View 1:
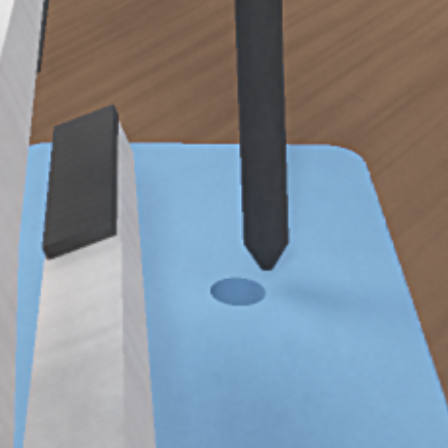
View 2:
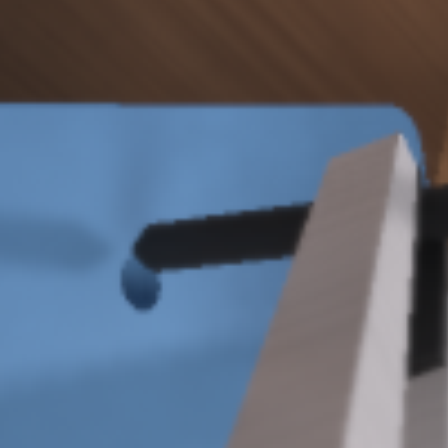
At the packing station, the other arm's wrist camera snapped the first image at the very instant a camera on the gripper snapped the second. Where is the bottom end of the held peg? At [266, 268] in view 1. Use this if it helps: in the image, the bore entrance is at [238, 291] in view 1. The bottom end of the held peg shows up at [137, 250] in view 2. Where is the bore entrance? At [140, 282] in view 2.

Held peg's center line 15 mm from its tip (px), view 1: [262, 130]
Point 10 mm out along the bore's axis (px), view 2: [220, 267]
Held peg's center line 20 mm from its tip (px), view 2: [282, 232]
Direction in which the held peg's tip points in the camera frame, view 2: [-0.79, 0.10, 0.60]
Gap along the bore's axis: 1.7 mm
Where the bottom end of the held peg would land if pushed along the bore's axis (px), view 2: [123, 252]
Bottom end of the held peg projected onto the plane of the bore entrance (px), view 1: [266, 283]
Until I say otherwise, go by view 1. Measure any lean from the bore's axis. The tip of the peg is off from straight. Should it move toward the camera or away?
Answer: away
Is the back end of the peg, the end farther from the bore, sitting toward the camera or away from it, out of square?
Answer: Away from it
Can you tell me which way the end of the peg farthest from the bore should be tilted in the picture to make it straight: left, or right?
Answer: Right
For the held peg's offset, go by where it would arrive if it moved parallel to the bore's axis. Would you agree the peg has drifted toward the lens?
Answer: No
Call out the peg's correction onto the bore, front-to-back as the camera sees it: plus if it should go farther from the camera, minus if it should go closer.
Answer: -2.1 mm
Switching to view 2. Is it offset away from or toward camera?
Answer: Toward
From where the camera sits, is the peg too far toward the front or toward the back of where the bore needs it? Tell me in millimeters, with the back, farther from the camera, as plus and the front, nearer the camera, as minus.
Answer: -1.6 mm
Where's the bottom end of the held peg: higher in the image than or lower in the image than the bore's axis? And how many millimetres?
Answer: 3.2 mm higher
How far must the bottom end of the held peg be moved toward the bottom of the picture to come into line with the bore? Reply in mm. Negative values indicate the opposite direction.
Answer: 3.2
